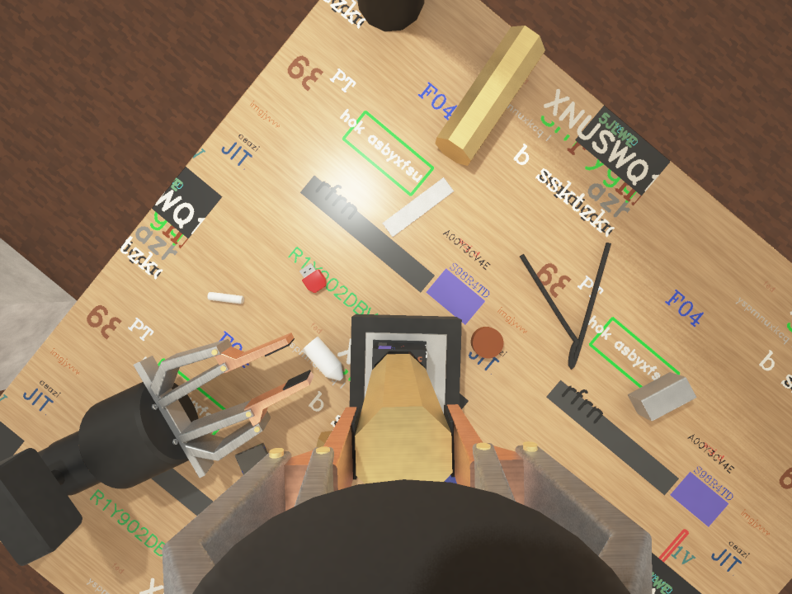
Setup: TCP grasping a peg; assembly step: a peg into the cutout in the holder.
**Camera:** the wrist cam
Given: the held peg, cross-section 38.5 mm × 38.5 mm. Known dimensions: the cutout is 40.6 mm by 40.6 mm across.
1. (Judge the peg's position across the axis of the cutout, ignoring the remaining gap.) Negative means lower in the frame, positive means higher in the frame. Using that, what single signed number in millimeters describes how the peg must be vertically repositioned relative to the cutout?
-5.9 mm
